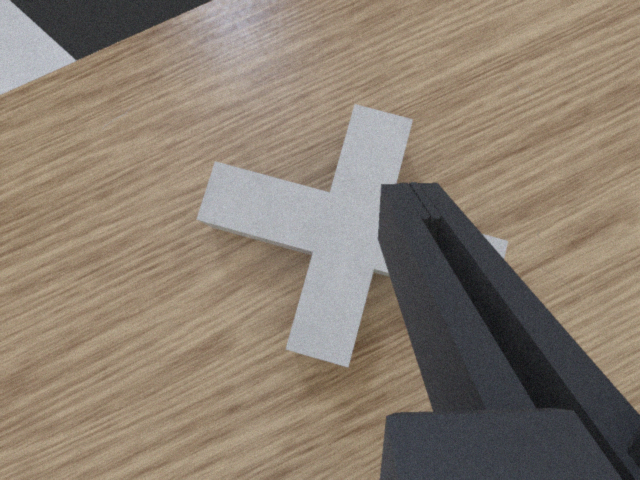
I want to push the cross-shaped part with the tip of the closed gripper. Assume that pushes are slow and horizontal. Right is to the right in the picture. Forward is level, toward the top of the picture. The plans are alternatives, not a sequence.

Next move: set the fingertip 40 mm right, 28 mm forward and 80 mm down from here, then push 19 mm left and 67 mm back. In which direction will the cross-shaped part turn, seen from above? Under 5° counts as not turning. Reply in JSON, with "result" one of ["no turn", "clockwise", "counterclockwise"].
{"result": "clockwise"}

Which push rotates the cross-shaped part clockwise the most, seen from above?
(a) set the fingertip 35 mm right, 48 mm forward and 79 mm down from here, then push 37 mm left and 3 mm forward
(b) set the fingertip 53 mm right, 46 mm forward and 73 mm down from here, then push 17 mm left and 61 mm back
(b)

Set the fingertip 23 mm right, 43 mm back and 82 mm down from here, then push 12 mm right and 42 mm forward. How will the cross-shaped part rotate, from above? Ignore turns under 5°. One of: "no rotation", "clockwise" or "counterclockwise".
counterclockwise
